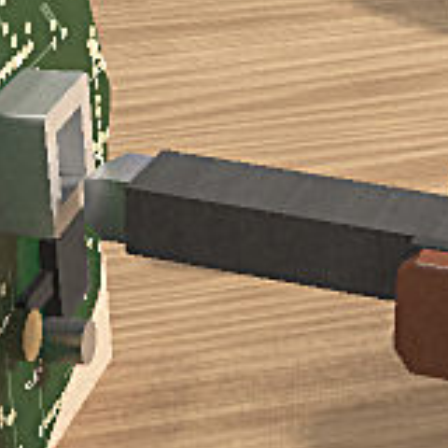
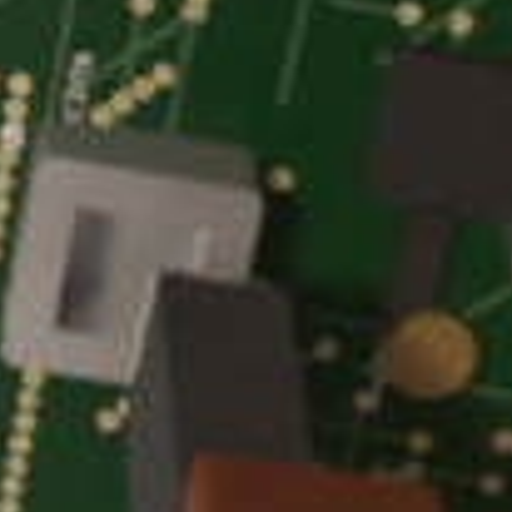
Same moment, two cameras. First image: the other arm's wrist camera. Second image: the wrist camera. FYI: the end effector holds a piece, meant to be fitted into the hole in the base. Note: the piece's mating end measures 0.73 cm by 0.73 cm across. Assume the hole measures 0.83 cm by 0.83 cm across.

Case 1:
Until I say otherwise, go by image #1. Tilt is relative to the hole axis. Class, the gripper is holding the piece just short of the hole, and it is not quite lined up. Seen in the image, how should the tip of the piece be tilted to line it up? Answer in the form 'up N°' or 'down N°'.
down 5°

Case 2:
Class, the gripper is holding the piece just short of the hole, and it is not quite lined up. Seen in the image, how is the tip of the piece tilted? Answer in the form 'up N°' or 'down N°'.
up 5°

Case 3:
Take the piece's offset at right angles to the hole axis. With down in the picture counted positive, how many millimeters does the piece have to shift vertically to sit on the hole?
-3.9 mm

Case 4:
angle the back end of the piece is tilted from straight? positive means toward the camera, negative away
+4°

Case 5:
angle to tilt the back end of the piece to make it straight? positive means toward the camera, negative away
-4°

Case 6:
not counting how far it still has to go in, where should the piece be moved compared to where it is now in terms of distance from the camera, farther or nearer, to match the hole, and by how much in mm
nearer, 1.7 mm
